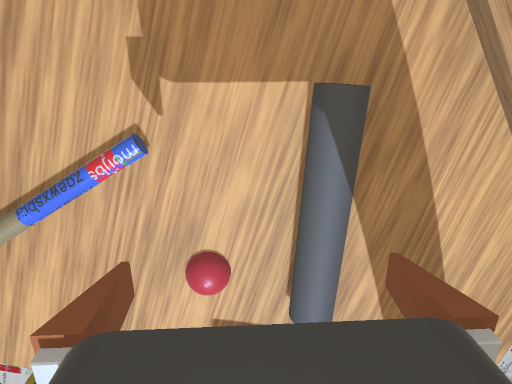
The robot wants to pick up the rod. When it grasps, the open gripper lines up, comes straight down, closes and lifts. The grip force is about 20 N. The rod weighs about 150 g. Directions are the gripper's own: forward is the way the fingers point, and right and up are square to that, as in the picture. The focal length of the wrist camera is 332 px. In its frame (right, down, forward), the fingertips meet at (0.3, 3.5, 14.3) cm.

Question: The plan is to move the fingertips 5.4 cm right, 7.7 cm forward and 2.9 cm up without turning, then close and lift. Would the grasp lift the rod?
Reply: No.

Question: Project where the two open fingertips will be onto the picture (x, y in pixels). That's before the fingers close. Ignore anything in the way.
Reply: (251, 161) and (425, 158)

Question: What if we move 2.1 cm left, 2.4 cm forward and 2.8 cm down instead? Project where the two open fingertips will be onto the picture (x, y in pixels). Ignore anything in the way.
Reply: (112, 299) and (322, 291)

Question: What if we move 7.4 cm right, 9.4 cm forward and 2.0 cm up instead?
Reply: (280, 167) and (438, 164)

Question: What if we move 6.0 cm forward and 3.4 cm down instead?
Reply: (168, 268) and (340, 262)

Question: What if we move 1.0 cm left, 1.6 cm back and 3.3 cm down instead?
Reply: (107, 370) and (369, 357)

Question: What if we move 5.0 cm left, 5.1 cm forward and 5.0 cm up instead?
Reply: (48, 138) and (264, 135)

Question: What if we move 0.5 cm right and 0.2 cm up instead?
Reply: (143, 274) and (399, 265)

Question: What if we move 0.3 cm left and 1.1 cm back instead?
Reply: (115, 294) and (390, 284)
